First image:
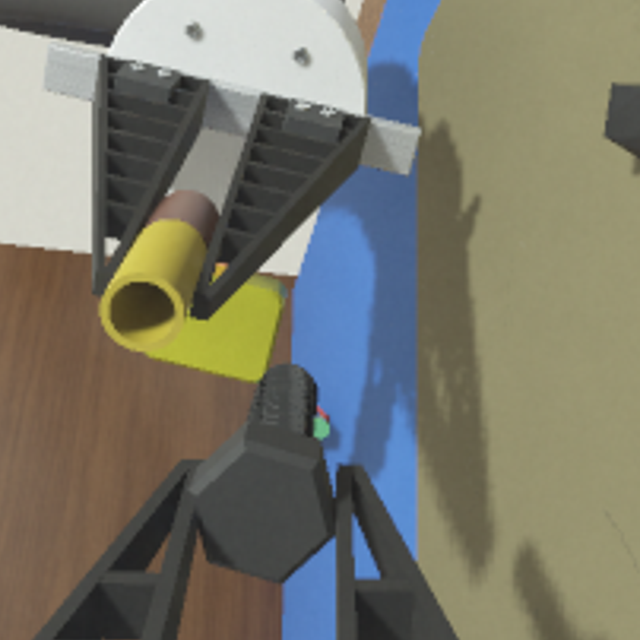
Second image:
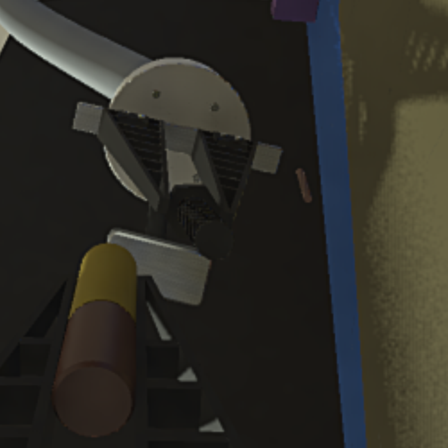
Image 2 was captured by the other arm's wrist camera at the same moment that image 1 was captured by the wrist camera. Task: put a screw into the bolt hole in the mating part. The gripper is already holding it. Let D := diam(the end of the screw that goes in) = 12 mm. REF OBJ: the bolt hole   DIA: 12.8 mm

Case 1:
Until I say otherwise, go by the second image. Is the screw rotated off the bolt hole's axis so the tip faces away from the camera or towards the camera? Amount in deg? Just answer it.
9° towards

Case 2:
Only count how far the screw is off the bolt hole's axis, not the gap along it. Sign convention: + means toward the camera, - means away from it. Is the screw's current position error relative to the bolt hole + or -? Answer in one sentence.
The error is +.

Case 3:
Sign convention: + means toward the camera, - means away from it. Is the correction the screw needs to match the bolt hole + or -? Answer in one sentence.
The correction is -.

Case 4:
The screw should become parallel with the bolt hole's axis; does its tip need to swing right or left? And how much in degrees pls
4° left

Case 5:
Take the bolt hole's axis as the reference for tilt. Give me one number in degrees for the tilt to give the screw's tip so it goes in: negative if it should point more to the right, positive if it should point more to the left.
+4°

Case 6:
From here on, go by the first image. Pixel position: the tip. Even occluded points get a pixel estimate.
[287, 392]

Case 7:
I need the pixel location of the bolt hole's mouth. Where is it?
[142, 312]

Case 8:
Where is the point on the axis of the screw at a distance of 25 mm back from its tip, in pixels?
[277, 439]

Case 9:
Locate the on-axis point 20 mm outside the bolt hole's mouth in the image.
[119, 359]

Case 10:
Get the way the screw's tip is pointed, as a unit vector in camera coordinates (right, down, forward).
[0.04, -0.09, 1.00]

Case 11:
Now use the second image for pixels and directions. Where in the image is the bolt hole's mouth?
[109, 269]

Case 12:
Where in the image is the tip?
[214, 240]

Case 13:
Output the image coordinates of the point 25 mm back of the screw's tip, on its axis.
[201, 223]

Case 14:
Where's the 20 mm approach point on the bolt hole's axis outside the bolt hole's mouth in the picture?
[112, 242]

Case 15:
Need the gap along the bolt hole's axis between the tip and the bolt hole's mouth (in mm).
2.0

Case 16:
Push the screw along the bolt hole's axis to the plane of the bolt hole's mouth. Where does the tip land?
[215, 243]

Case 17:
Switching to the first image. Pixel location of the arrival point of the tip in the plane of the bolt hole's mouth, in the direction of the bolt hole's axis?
[288, 387]

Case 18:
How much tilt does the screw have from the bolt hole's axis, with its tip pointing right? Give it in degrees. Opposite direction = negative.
+3

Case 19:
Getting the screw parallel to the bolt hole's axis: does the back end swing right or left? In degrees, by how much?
3° right
